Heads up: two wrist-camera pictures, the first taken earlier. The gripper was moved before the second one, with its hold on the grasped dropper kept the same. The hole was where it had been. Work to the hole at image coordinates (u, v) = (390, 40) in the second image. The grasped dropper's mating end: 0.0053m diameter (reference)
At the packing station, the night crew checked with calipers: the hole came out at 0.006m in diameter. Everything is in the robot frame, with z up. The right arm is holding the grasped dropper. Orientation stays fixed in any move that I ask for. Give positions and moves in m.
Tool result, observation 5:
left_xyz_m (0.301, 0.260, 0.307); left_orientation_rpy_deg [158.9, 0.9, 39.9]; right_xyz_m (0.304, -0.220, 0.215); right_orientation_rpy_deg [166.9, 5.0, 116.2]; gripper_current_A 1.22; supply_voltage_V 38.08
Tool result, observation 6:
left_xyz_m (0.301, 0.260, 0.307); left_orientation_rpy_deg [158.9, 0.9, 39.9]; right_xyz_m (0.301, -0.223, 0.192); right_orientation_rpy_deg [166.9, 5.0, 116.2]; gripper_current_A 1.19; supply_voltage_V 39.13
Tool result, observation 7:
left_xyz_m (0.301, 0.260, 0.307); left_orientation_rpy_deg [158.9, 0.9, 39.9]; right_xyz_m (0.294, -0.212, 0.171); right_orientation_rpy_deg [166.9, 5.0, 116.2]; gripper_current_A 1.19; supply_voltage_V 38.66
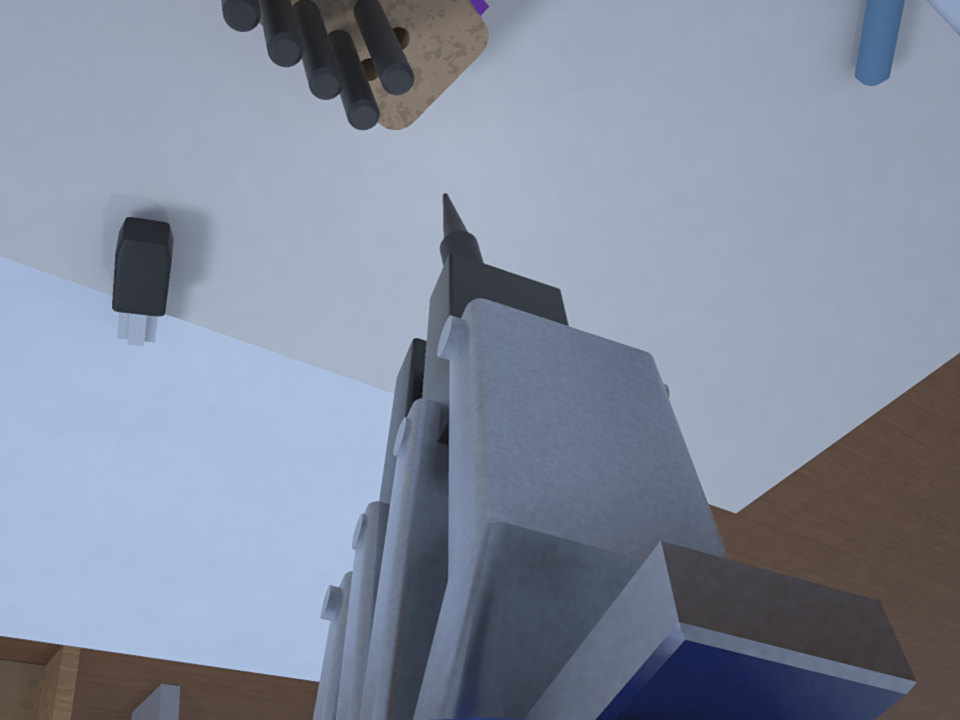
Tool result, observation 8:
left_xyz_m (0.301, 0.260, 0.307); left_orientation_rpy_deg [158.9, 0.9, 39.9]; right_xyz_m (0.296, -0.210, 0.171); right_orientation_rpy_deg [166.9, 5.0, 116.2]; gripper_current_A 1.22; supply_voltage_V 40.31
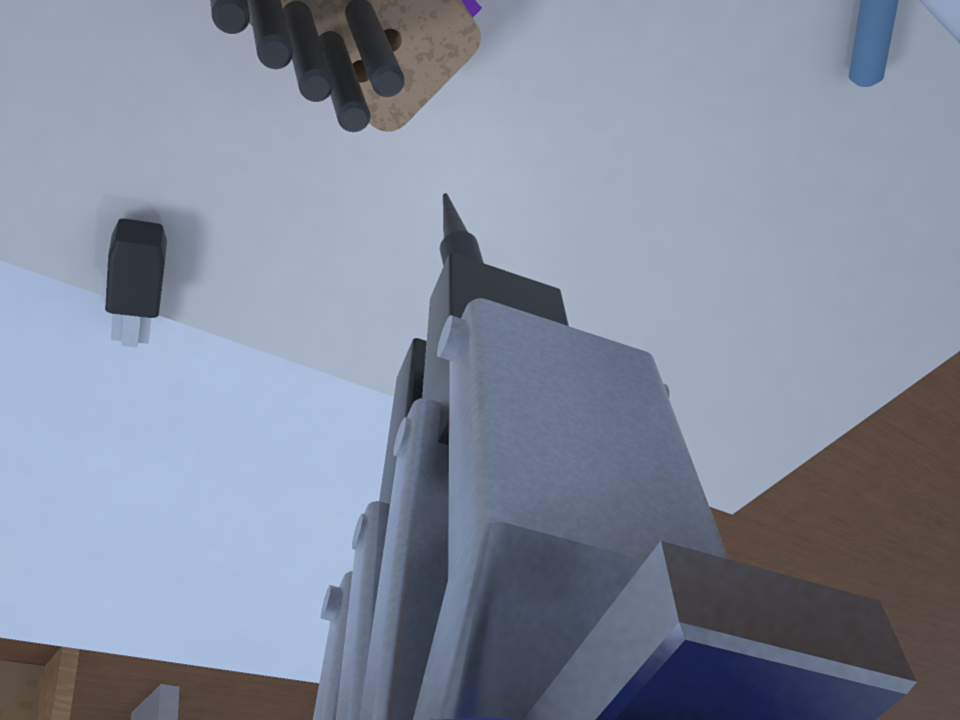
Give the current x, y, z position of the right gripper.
(0.296, -0.210, 0.171)
